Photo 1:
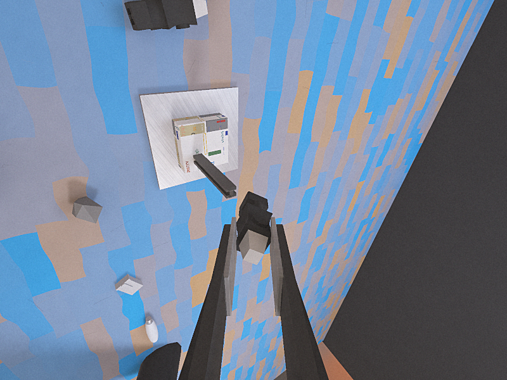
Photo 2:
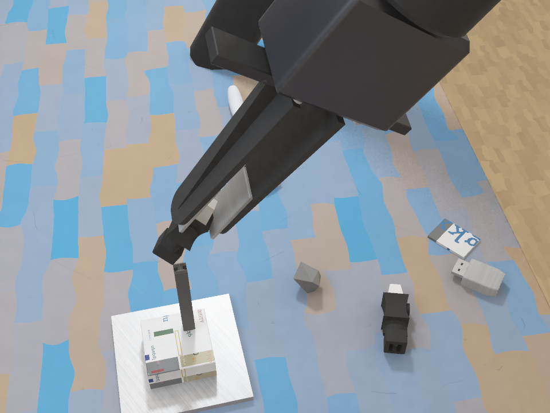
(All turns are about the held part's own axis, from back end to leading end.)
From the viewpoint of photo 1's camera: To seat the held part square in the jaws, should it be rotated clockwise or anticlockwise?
anticlockwise
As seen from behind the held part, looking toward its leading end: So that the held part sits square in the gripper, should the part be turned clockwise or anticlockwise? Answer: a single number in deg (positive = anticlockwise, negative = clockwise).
26
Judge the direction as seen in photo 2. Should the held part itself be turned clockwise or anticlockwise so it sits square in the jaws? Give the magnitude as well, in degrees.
anticlockwise, 26°
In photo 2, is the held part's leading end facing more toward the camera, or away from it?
away
